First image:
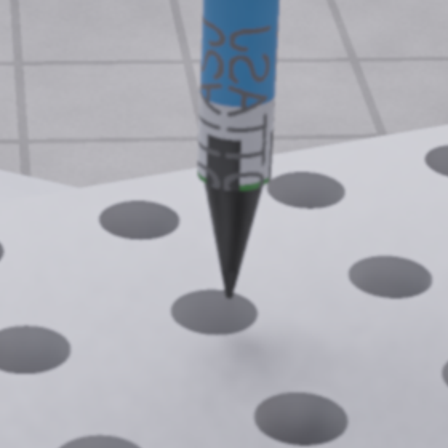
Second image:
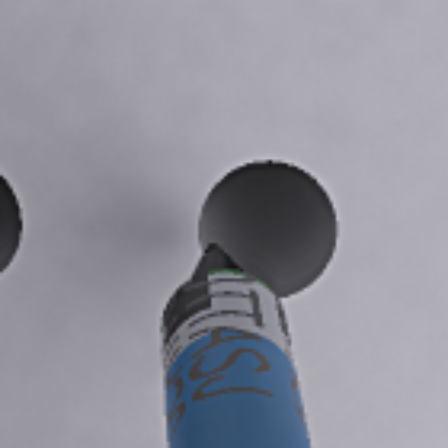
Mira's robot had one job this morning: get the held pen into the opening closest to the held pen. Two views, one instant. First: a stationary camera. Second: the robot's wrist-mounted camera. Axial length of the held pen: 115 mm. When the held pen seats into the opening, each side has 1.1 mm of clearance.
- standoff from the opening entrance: 5.1 mm
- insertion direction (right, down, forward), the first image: [-0.04, 0.90, 0.43]
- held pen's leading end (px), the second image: x=213, y=248
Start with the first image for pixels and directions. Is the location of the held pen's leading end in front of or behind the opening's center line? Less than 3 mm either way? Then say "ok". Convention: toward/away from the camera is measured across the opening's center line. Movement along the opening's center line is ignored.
in front
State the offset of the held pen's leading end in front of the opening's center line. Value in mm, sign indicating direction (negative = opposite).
4.4
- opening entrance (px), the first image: x=214, y=311
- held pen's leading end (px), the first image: x=229, y=297
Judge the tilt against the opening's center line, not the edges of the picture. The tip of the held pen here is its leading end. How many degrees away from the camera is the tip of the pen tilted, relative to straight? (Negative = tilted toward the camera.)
-3°
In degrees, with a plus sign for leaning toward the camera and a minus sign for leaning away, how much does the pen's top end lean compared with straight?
-3°
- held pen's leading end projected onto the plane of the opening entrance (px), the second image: x=213, y=228
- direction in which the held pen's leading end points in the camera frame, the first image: [-0.03, 0.92, 0.39]
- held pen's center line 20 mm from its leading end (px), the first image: x=234, y=163
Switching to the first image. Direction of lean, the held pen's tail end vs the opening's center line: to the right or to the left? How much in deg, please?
0 degrees
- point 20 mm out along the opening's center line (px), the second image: x=272, y=314
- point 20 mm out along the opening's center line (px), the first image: x=219, y=184
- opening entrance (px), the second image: x=267, y=231
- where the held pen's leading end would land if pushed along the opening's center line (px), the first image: x=227, y=329
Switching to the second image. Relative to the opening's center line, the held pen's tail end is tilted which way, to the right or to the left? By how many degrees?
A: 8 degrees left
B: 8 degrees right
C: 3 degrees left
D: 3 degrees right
D
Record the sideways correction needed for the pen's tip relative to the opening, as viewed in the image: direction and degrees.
Right, 3°
